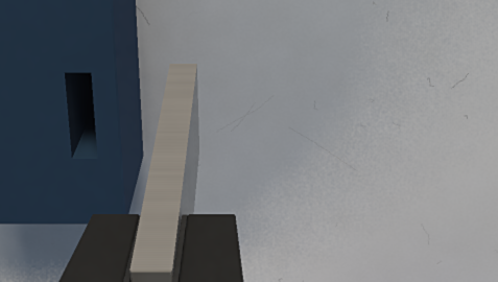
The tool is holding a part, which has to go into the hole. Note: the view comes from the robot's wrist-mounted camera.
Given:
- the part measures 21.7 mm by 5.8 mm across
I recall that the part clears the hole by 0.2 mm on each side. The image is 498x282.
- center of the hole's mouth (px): (81, 116)
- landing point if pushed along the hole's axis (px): (187, 93)
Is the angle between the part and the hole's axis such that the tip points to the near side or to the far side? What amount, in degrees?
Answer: 4° to the near side
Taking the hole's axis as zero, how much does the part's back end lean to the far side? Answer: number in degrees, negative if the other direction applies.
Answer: 4
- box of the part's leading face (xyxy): [169, 63, 199, 150]
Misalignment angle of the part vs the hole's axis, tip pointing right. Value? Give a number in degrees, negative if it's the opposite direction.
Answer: -1
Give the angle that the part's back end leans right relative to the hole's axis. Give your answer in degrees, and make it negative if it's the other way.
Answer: 1
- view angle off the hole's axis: 29°
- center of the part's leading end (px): (185, 107)
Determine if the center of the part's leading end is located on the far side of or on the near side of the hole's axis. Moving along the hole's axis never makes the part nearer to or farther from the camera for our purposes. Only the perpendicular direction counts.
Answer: near side
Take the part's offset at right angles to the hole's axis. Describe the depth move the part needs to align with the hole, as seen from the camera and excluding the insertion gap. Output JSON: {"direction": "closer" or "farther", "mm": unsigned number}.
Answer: {"direction": "farther", "mm": 13.4}
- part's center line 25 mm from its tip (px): (176, 174)
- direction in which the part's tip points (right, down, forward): [0.00, -0.41, 0.91]
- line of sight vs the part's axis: 30°
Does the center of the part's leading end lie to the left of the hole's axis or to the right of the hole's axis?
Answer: right
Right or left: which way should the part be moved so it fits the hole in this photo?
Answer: left
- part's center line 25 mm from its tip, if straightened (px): (175, 165)
